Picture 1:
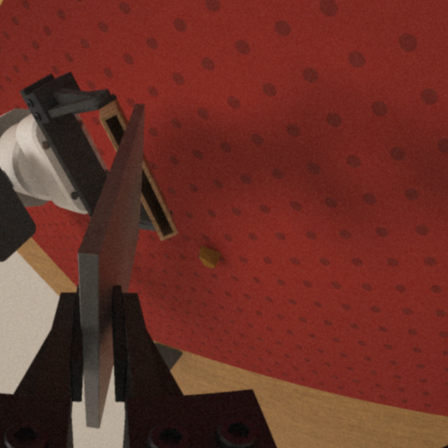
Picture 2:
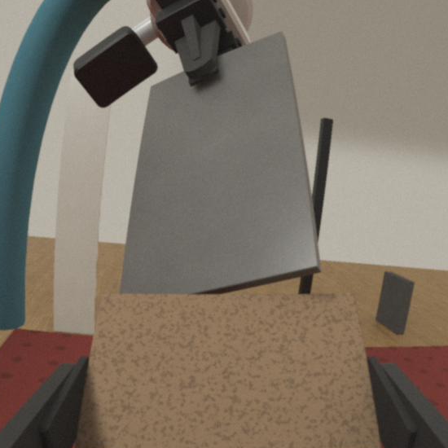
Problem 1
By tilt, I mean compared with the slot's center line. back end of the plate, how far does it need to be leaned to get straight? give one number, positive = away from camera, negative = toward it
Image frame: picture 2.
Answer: +12°
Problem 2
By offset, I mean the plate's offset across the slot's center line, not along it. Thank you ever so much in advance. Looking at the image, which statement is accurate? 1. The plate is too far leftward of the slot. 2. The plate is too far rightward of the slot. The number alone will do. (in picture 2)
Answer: 1
